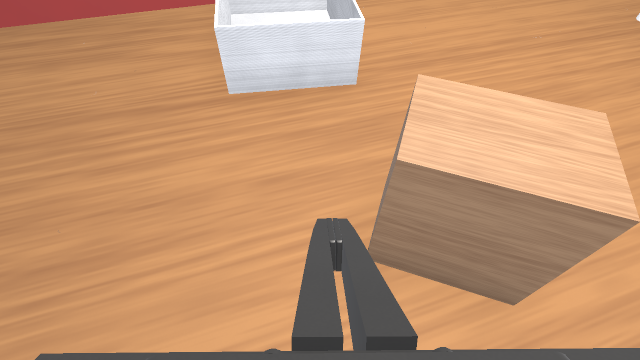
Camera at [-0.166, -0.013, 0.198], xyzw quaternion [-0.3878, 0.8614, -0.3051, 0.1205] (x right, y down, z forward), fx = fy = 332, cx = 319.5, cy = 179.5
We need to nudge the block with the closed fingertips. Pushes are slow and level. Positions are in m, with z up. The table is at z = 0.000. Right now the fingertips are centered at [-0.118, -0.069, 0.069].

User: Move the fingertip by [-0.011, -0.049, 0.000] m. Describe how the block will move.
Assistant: It slides, and turns clockwise by about 10° (seen from above).

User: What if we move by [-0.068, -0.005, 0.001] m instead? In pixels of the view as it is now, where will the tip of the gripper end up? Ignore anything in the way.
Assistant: [473, 349]

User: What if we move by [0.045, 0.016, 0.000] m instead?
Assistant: [244, 187]

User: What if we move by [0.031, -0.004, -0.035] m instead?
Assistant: [296, 221]

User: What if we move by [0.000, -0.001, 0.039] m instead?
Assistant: [339, 173]

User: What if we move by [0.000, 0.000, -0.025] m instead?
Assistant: [329, 255]

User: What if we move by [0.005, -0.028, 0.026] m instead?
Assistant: [374, 155]

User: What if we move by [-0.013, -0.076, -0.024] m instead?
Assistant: [438, 191]

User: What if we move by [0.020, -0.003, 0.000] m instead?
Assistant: [307, 199]
